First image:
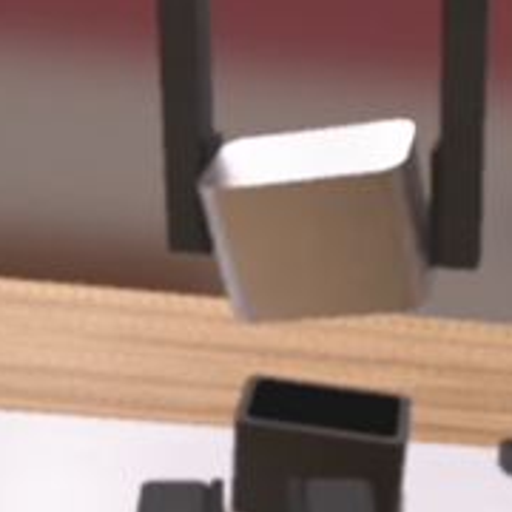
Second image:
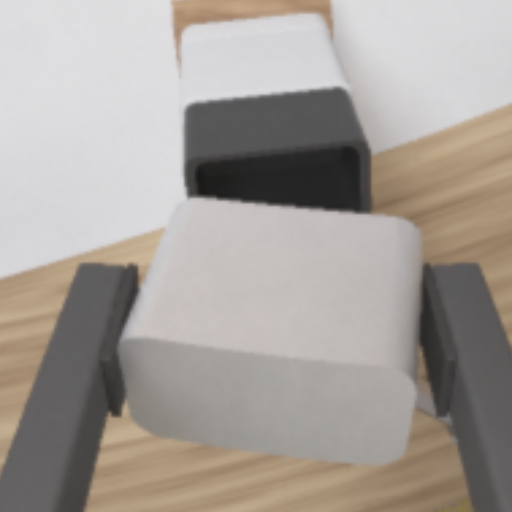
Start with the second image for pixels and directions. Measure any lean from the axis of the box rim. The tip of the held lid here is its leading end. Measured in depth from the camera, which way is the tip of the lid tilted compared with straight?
Toward the camera

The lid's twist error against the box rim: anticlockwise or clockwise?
The twist error is clockwise.

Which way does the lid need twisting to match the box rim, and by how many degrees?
Counterclockwise, 4.1°

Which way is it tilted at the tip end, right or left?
right

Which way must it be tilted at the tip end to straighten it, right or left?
left

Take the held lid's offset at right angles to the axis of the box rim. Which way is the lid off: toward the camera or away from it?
Toward the camera, 3 mm.

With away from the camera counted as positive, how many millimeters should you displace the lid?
3 mm

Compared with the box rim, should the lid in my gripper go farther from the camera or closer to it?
It should go farther from the camera.
